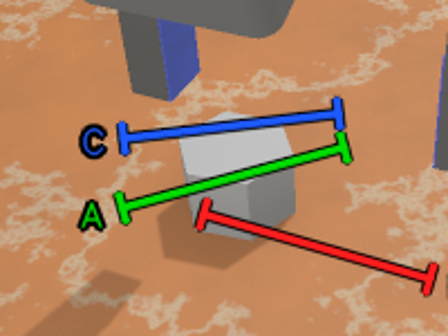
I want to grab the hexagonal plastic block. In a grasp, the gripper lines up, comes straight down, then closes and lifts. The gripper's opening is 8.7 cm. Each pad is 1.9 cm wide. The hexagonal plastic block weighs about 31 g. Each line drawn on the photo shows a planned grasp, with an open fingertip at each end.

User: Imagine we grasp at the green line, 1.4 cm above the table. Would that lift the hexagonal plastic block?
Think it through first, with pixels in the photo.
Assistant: Open fingertips: (122, 207) and (343, 147)
Way in: clear.
The fingers overlap it by 1.3 cm from their tips.
Width at the pads: 4.0 cm
Once gripped, the pads press on it about 5° from head-on.
Weight: about 31 g
Center of mass: (238, 174), 0.1 cm horizontally from the middle of where it's gripped
The pads can hold that.
Answer: Yes
